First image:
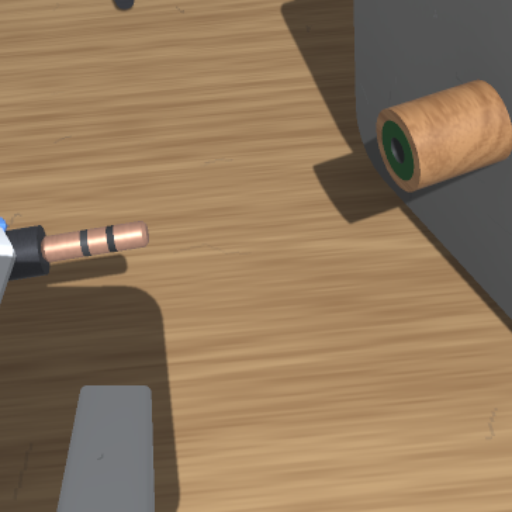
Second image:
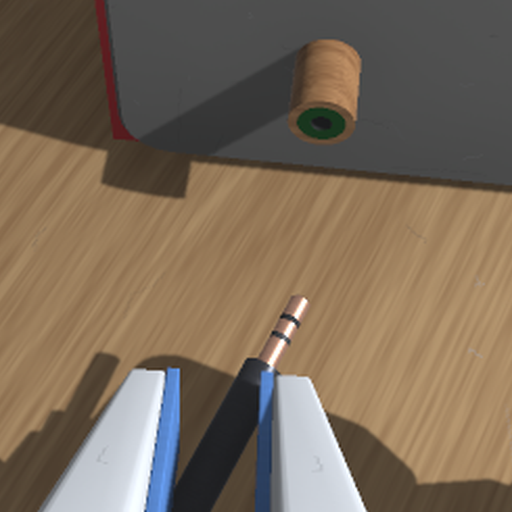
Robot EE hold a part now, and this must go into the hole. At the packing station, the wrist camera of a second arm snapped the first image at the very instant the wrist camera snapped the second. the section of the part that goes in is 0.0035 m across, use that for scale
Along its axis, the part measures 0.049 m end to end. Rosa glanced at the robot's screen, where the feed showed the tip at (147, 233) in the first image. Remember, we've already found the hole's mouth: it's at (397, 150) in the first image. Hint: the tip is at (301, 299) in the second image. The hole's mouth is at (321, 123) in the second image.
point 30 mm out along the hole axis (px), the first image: (201, 215)
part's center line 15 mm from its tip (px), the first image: (36, 251)
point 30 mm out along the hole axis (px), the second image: (306, 260)
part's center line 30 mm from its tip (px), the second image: (217, 454)
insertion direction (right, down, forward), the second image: [0.12, -0.84, 0.53]
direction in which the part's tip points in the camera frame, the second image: [0.46, -0.80, 0.40]
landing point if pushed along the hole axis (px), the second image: (320, 123)
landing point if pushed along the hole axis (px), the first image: (397, 150)
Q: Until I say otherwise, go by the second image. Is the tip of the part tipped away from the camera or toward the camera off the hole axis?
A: toward
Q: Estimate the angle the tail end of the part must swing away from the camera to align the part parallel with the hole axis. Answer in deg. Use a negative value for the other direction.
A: -5.6
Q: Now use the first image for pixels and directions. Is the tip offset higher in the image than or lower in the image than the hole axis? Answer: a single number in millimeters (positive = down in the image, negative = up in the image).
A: -0.1
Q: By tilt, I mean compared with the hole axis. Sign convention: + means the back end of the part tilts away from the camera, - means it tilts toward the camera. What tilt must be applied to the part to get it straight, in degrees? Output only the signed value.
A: -19.1
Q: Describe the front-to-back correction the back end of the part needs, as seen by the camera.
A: Leaning toward the camera
